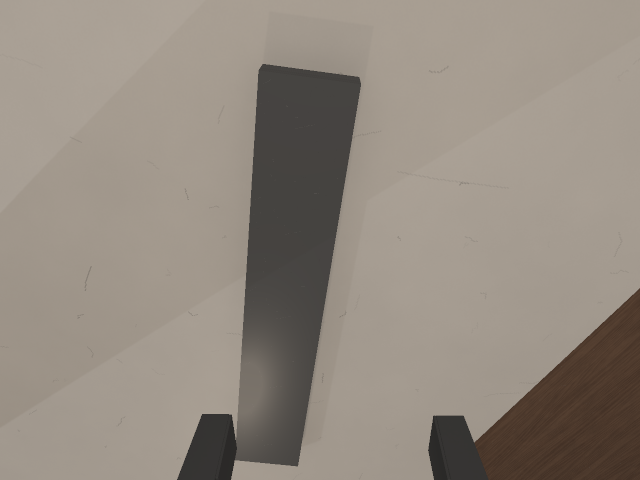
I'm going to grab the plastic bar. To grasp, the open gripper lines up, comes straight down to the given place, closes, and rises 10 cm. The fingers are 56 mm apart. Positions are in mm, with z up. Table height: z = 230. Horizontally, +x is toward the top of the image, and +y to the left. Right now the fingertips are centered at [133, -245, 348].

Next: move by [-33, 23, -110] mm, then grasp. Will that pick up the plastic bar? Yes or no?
Yes

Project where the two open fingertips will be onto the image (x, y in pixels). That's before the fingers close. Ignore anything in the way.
[232, 295] and [340, 295]

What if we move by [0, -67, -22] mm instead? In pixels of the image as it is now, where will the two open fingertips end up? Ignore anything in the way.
[452, 379] and [627, 379]

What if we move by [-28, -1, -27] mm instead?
[257, 420] and [411, 421]

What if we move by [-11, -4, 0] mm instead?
[250, 456] and [438, 457]
